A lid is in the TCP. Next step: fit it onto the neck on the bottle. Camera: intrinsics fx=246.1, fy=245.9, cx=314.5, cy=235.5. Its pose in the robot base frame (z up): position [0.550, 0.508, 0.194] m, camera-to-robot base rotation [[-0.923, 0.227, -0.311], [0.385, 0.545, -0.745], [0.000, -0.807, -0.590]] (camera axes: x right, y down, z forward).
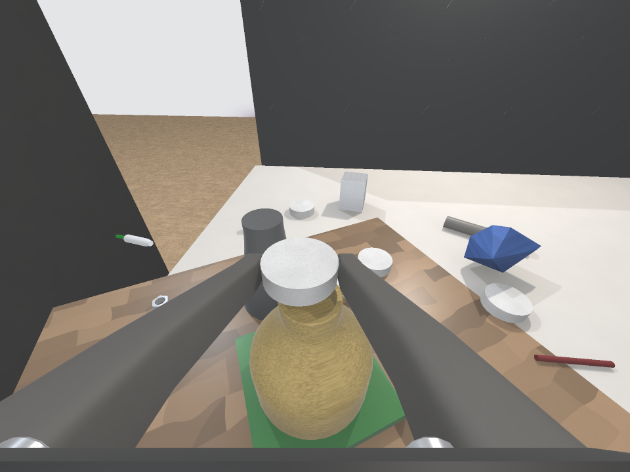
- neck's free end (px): (310, 296)
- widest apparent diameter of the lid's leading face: 74 px
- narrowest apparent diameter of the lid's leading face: 53 px
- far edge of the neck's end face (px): (309, 273)
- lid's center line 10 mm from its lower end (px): (299, 262)
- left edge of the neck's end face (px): (279, 297)
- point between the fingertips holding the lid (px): (300, 266)
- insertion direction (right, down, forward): [0.00, 0.81, 0.59]
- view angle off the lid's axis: 45 degrees
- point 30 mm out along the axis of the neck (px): (309, 252)
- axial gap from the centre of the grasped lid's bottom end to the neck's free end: 10.5 mm
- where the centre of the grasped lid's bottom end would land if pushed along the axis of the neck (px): (300, 290)
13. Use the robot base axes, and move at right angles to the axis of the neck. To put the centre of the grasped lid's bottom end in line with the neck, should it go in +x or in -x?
-x
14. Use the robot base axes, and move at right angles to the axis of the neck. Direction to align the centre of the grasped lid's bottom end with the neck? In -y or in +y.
+y
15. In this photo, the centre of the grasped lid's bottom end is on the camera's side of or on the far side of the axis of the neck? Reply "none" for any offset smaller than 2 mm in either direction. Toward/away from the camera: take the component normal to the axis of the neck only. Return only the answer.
far side
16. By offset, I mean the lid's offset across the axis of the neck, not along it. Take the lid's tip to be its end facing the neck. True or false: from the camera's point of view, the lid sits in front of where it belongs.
False
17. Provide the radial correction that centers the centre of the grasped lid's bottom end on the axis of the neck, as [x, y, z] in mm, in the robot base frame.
[-3.5, 5.4, 0.0]
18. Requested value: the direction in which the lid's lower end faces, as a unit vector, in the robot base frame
[0.03, 0.01, -1.00]
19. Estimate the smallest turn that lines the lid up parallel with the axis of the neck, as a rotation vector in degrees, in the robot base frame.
[-1, 2, 0]
